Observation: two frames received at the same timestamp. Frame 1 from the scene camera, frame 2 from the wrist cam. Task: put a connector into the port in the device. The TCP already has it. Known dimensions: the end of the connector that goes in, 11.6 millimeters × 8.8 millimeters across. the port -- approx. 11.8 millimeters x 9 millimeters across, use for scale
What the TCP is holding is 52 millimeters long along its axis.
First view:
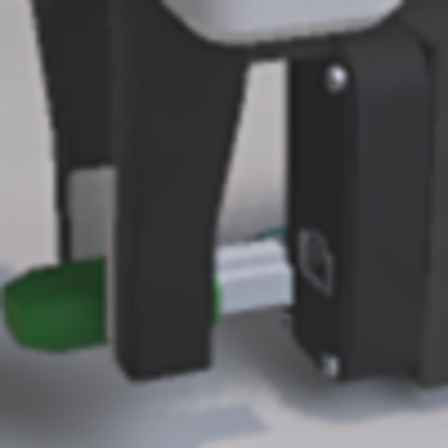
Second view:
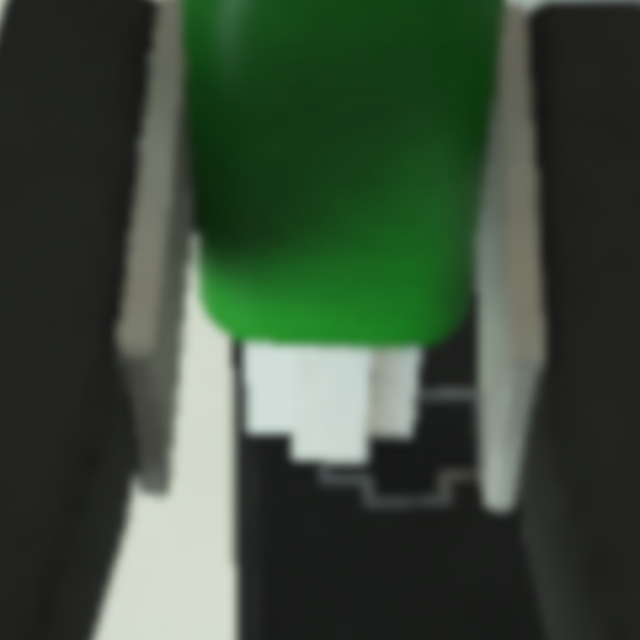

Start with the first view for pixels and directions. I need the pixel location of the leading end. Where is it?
(279, 271)
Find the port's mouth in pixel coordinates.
(317, 263)
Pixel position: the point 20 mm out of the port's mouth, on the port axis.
(219, 279)
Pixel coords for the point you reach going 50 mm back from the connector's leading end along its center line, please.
(20, 314)
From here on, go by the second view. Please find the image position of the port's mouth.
(402, 436)
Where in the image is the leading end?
(330, 397)
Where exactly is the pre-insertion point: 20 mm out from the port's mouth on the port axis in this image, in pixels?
(415, 289)
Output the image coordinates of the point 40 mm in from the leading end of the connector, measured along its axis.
(342, 21)
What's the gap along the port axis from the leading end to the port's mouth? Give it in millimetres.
10.3 mm
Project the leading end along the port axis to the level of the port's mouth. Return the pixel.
(328, 466)
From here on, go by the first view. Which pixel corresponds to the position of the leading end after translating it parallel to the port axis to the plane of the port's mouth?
(330, 263)
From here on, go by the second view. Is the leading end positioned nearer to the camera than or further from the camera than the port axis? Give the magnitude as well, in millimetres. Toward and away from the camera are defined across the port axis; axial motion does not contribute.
nearer, 3.2 mm
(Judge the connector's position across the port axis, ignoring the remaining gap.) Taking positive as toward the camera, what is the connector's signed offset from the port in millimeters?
+3.2 mm
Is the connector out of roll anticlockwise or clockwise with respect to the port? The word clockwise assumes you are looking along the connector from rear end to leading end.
clockwise
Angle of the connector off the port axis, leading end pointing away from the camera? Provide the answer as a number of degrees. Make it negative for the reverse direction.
0
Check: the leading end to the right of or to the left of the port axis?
left
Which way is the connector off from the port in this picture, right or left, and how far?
Left, 5.6 mm
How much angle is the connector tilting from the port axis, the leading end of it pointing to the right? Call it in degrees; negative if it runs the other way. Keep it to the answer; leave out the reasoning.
0
